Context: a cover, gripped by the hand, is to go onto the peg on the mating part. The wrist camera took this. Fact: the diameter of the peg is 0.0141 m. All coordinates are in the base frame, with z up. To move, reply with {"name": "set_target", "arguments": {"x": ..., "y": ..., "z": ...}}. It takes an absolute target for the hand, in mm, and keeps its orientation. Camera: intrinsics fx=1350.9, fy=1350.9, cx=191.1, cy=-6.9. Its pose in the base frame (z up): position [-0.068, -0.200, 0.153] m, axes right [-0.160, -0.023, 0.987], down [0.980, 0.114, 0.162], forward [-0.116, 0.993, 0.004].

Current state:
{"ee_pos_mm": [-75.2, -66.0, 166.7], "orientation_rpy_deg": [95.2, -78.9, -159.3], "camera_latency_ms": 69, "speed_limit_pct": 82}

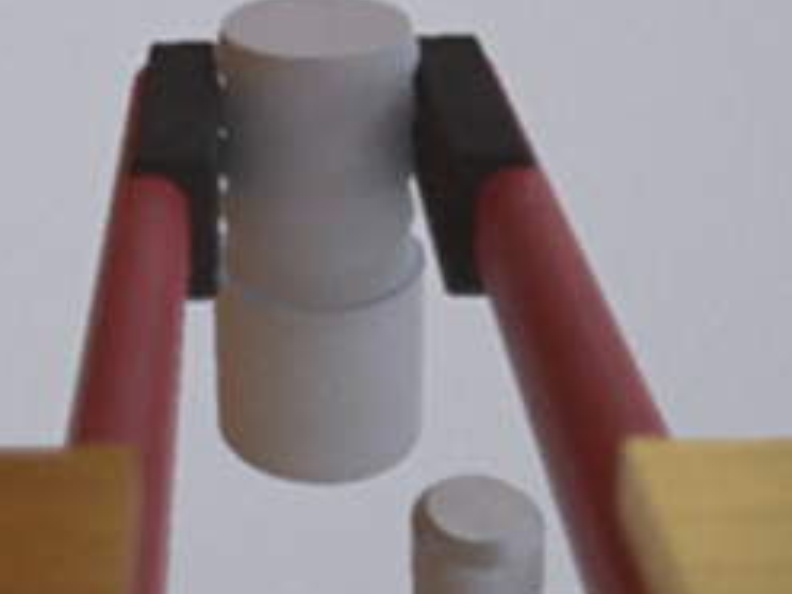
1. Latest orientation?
[95.2, -78.9, -159.3]
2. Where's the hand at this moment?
[-75.2, -66.0, 166.7]
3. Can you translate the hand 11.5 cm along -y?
{"name": "set_target", "arguments": {"x": -75.2, "y": -181.0, "z": 166.7}}
